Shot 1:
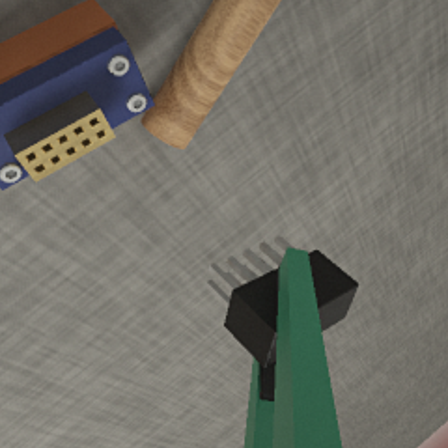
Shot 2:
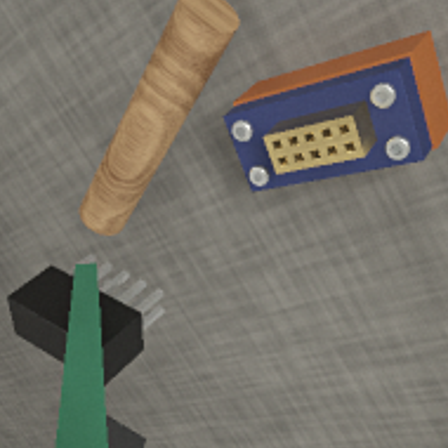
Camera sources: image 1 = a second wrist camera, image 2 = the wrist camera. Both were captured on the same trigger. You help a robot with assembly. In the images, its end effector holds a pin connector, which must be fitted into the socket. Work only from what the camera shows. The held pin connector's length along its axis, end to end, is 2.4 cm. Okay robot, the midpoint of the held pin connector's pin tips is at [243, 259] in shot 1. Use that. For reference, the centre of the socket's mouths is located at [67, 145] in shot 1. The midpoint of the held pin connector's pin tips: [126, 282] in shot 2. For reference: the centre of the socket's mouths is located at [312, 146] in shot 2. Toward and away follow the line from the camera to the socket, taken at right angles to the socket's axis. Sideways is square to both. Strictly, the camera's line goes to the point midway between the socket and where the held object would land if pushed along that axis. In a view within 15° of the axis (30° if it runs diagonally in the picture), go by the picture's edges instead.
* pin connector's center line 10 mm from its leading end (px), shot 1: [271, 285]
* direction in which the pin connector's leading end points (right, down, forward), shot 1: [-0.67, -0.56, 0.49]
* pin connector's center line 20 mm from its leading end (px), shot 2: [66, 331]
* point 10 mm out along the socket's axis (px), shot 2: [298, 161]
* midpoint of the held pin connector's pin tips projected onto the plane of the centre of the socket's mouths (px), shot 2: [250, 158]
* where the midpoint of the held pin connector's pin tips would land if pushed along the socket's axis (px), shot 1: [127, 114]

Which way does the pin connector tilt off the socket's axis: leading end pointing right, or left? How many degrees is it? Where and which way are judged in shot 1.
left, 7.7°

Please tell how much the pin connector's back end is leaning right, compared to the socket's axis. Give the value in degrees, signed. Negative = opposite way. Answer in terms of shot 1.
+7.7

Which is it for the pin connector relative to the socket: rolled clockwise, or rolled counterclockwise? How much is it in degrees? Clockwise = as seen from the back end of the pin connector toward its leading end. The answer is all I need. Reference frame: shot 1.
clockwise, 27.3°

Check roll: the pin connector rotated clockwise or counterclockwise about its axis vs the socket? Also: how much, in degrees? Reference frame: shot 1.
clockwise, 27.3°

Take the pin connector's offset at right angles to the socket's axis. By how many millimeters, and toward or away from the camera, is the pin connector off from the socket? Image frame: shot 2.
16.9 mm away from the camera.

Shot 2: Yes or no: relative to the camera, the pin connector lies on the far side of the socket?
Yes
